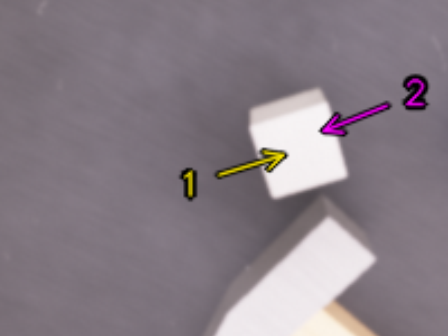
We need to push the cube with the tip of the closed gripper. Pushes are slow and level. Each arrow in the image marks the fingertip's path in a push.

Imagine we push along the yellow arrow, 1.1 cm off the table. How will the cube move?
It slides, and turns counterclockwise by about 35° (seen from above).
